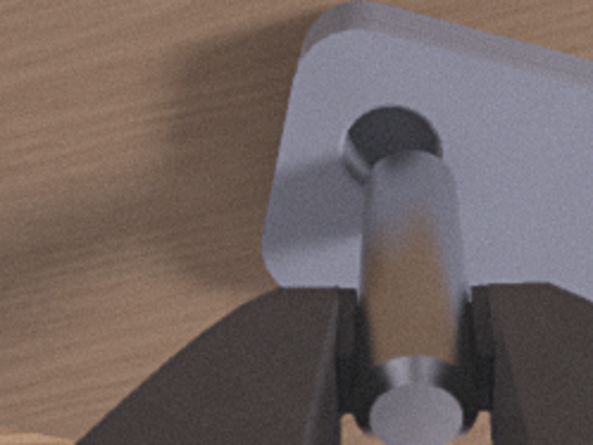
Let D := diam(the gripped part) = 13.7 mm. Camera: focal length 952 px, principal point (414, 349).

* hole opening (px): (390, 153)
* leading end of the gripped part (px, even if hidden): (410, 186)
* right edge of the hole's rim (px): (438, 154)
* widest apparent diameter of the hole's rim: 96 px
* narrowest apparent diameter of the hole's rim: 88 px
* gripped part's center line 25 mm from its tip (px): (412, 279)
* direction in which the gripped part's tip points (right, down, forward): [-0.01, -0.61, 0.79]
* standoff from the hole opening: 2 mm
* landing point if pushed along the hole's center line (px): (410, 179)
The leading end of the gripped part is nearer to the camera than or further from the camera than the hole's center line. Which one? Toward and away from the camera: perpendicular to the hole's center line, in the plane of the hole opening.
further
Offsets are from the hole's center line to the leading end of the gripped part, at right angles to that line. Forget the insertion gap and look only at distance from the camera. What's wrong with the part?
Too far from the camera.
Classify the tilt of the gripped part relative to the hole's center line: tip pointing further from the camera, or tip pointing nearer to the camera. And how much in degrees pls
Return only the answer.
nearer, 2°
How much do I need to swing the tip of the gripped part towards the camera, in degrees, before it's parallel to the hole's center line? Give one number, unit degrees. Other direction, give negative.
-2
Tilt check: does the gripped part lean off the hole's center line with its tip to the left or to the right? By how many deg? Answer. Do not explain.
0°
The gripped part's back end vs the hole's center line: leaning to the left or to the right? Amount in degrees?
0°
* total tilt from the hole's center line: 2°
